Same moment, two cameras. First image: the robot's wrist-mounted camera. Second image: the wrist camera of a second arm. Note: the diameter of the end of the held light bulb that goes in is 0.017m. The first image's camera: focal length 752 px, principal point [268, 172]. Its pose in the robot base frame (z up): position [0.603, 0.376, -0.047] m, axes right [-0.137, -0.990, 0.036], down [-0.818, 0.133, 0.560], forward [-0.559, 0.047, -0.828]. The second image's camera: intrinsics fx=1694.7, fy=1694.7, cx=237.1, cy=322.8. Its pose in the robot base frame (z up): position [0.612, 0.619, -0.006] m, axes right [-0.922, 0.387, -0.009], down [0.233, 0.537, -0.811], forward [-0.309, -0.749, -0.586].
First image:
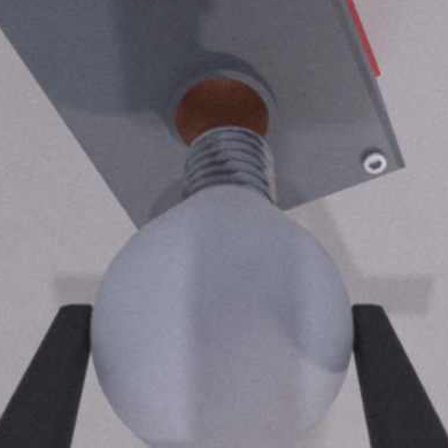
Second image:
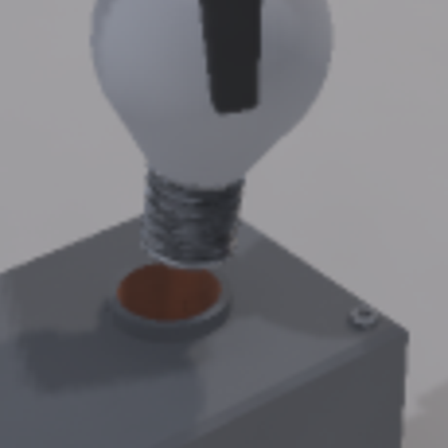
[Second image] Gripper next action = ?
Swing the held light bulb's back end 7° to the left, pivoting on its leading end. Shift the held light bulb 3 mm to the left and 2 mm nearer to the camera. Then push it straight in.
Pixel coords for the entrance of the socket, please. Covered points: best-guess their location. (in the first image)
[222, 120]
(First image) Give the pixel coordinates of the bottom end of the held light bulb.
[230, 158]
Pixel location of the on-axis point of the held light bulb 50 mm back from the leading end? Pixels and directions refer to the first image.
[220, 391]
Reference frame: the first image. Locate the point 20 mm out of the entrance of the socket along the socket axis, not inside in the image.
[220, 178]
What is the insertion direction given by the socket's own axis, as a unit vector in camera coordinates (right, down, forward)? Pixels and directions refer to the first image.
[-0.04, -0.56, 0.83]
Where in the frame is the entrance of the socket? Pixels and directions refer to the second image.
[169, 290]
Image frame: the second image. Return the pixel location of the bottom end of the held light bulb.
[187, 245]
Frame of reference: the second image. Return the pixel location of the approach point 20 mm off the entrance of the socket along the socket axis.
[165, 192]
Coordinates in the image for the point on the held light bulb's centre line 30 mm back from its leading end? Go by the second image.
[205, 90]
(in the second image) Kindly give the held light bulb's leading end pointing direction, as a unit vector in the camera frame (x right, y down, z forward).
[-0.11, 0.81, 0.58]
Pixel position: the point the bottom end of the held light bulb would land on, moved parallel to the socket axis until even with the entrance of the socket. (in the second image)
[188, 282]
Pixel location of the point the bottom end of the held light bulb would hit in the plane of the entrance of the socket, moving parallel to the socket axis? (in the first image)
[230, 137]
